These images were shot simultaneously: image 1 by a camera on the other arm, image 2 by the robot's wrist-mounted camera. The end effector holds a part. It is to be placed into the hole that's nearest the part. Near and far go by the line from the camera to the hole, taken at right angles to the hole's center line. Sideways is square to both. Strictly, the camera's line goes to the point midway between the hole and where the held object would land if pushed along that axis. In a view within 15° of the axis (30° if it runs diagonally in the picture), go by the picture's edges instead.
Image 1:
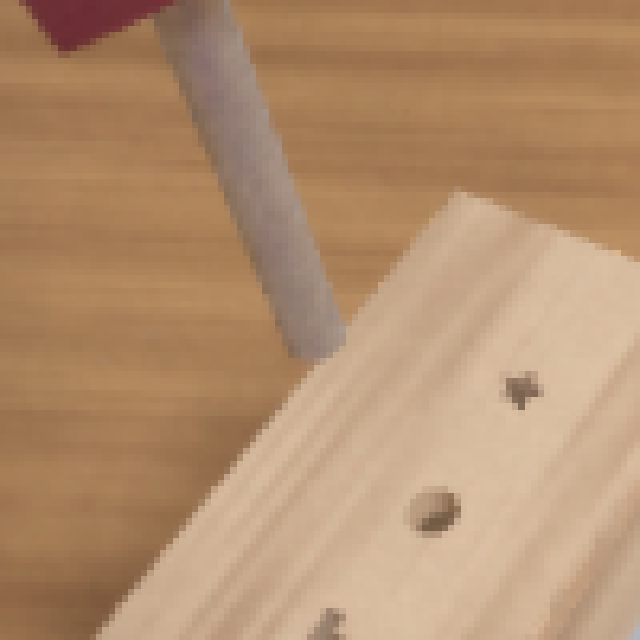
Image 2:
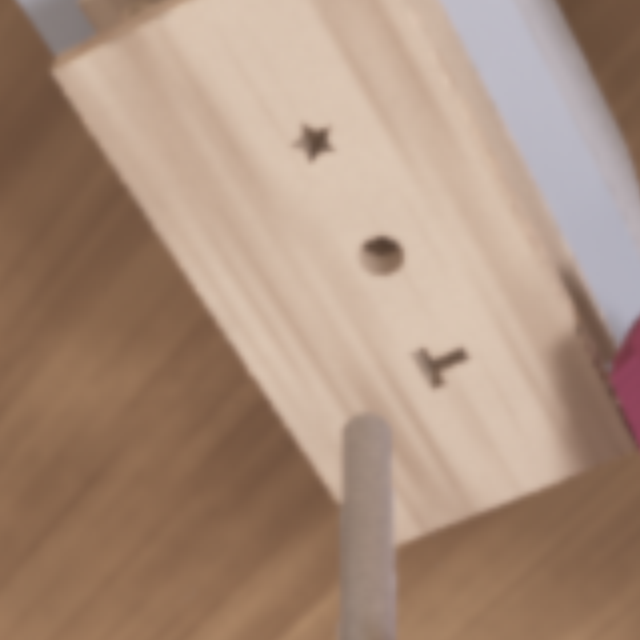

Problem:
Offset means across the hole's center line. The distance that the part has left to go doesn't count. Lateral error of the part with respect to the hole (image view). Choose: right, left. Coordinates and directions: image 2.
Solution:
Left

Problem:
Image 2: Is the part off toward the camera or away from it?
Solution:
away

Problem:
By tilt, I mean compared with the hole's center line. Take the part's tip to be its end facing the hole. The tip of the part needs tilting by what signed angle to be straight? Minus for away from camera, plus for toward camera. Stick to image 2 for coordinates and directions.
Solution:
+1.9°

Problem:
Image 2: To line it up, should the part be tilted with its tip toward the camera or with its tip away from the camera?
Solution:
Tilt it 1.9° with its tip toward the camera.

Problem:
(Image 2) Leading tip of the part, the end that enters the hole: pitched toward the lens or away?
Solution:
Away
